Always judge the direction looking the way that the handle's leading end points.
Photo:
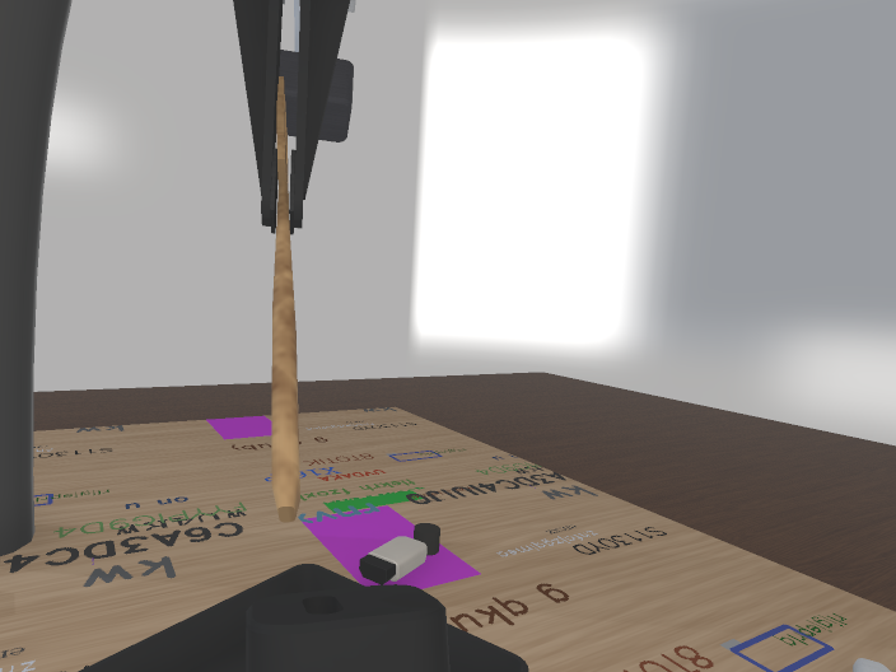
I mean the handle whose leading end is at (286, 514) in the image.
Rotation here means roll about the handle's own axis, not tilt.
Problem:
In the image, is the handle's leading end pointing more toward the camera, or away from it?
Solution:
toward
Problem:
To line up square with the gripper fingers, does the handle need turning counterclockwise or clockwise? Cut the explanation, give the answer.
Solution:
counterclockwise
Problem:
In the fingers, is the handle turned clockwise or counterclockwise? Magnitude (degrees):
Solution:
clockwise, 3.2°
